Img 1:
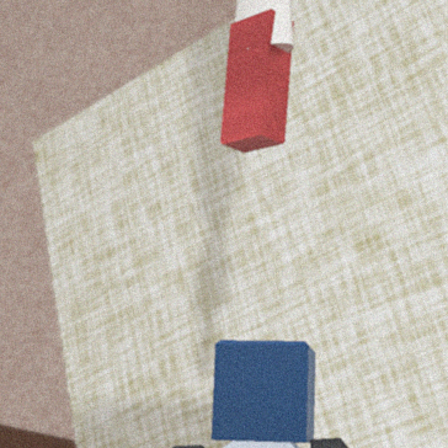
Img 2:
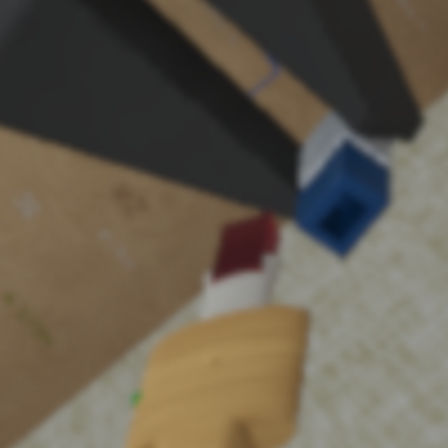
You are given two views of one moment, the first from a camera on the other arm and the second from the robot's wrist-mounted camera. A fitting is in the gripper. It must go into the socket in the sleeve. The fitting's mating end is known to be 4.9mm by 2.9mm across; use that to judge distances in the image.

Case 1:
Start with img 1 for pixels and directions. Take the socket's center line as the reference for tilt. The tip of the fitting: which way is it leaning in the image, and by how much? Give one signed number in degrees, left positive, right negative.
2°
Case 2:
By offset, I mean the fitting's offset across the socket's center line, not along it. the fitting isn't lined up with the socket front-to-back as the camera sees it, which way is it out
forward, toward the camera
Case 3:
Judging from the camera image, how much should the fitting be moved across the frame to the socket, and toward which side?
1.9 mm toward the right
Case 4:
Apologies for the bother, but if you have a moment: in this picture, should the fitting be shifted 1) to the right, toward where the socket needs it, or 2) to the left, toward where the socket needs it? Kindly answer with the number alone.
1
